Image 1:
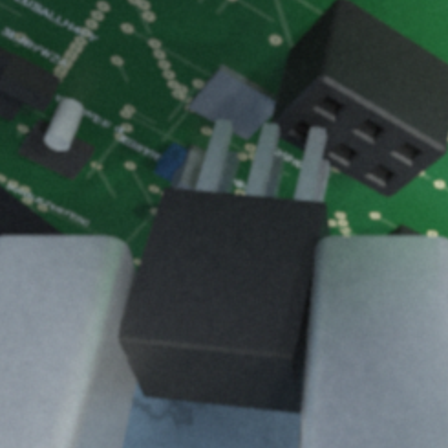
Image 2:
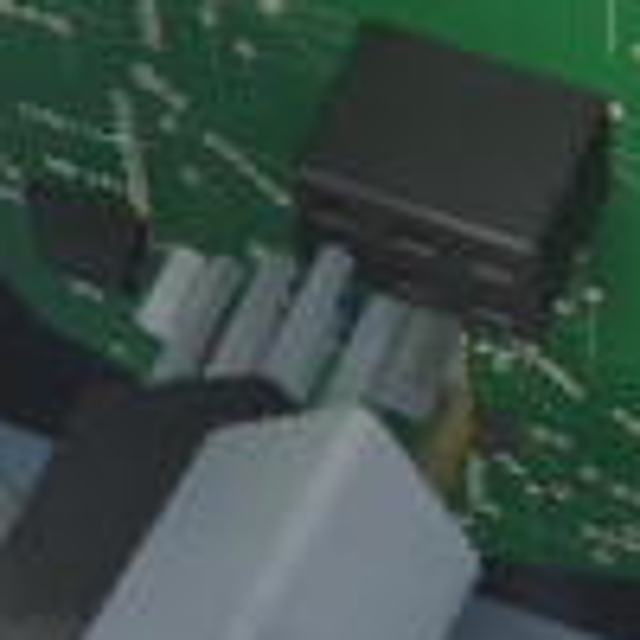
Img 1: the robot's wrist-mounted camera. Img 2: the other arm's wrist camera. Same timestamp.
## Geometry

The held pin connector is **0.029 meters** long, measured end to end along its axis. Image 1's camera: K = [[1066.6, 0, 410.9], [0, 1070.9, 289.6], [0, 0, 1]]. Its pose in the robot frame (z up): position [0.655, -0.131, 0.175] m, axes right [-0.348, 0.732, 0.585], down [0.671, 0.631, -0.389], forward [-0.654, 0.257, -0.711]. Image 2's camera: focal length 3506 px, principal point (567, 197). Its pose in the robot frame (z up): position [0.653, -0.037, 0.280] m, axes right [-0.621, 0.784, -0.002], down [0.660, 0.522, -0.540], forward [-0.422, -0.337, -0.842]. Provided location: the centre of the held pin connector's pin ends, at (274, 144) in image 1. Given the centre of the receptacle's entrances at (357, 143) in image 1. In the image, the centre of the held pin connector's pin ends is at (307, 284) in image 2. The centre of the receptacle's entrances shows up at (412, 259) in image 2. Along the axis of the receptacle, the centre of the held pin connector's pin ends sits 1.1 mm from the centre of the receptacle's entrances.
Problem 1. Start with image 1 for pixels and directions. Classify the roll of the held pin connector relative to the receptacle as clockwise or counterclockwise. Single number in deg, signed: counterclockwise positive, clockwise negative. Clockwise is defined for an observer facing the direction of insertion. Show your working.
Across its leading end, its midline runs from (221, 140) to (327, 149)
Matched to the receptacle, that would run from (227, 118) to (319, 169)
So it's rolled about 37° counterclockwise
Answer: +37

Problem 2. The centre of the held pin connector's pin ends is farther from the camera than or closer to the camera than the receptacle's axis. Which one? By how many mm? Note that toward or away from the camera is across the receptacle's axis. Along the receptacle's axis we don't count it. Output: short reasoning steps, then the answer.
Image 1: leading end at (274, 144), receptacle at (357, 143)
Image 2: leading end at (307, 284), receptacle at (412, 259)
Let g be the gap along the axis, d the offset away from image 1's camera, and s the offset to the right in image 1
s ≈ -8.6 mm
In image 1 it looks 2.0 mm out along the axis: 0.76 g + 0.65 d + 0.03 s = 2.0
In image 2 it looks -5.3 mm across the axis (right is positive): 0.63 d + 0.78 s = -5.3
Solving: g = 1.1 mm, d = 2.2 mm
Answer: Farther, 2.2 mm

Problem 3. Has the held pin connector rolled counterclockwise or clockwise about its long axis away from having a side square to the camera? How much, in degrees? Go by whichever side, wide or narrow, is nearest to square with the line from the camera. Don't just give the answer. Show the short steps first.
Across its leading end, its midline runs from (221, 140) to (327, 149)
Square to the camera, that would run from (221, 130) to (326, 159)
So it's rolled about 16° counterclockwise
Answer: Counterclockwise, 16°

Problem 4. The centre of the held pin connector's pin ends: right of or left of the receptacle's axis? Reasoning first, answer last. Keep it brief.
Leading end at (274, 144), receptacle at (357, 143)
Gap along the axis ≈ 1.1 mm
Pushed straight in, it lands at (276, 137)
Its miss has a component of 79.9 px left
Scale that way ≈ 9.27 px/mm
Offset = 79.9 / 9.27 = 8.6 mm
Answer: Left
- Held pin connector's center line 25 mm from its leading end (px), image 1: (223, 341)
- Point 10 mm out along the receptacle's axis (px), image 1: (342, 215)
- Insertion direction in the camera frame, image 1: [0.12, -0.82, 0.55]
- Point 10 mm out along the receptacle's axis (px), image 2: (347, 390)
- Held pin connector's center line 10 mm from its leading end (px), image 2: (241, 412)
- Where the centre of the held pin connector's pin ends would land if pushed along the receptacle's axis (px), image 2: (314, 270)

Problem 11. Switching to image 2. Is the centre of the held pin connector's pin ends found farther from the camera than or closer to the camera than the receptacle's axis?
Farther
